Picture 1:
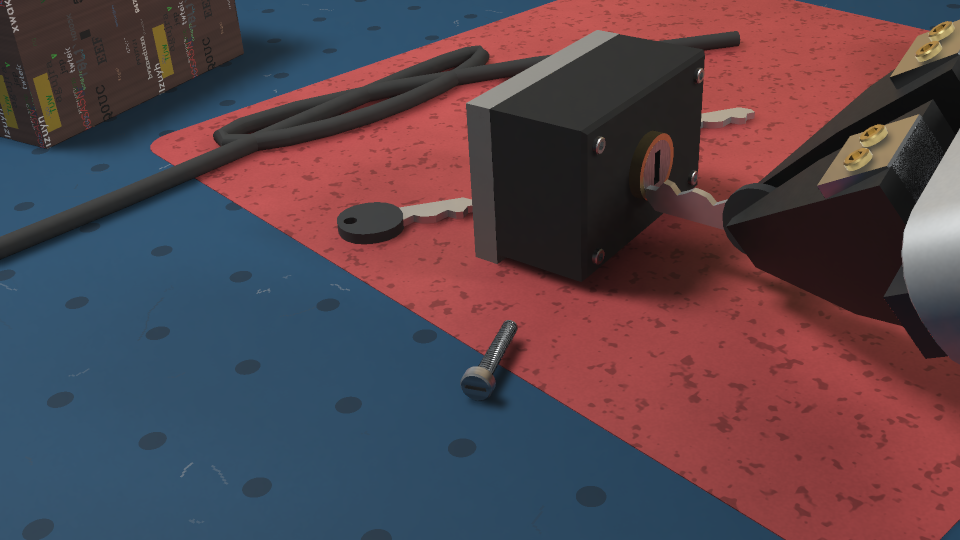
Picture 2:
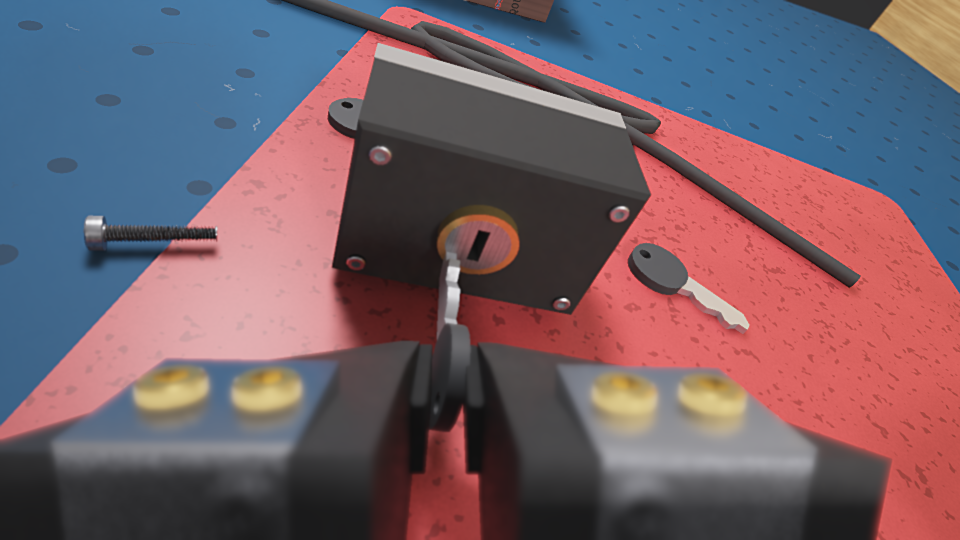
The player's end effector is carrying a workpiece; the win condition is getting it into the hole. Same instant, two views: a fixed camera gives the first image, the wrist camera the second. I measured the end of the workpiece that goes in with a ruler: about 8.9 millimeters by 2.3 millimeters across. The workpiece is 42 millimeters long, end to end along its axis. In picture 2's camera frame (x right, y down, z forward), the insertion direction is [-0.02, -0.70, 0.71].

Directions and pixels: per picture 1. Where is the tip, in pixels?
[647, 191]
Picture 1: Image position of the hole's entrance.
[657, 167]
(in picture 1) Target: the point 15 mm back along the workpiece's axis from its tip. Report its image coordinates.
[699, 205]
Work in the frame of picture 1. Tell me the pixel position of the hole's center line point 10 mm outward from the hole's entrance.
[691, 175]
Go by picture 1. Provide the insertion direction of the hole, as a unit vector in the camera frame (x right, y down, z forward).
[-0.80, -0.28, 0.53]
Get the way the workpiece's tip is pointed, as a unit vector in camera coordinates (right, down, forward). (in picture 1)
[-0.80, -0.28, 0.53]
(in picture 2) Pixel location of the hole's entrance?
[478, 246]
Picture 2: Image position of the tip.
[449, 256]
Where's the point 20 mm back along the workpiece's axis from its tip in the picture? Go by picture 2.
[448, 326]
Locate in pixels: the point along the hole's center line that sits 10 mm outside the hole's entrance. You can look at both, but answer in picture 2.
[479, 278]
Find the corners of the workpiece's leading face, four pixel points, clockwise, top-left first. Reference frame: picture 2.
[446, 251], [456, 253], [453, 261], [443, 259]
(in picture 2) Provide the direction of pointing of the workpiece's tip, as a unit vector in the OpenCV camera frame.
[-0.02, -0.71, 0.71]
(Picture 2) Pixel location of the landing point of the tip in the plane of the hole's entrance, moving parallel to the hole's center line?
[450, 255]
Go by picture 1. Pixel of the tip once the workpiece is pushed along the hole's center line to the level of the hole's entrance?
[646, 190]
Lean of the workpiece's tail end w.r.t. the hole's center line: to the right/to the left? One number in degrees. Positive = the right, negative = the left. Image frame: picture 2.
0
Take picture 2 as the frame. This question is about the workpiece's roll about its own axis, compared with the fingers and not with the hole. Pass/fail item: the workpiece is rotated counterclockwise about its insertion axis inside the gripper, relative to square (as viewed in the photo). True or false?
False
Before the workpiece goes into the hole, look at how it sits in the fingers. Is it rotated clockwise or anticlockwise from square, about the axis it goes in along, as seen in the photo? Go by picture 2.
It's rotated clockwise from square.
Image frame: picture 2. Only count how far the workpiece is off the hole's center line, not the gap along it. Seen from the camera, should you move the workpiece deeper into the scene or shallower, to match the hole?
Shallower
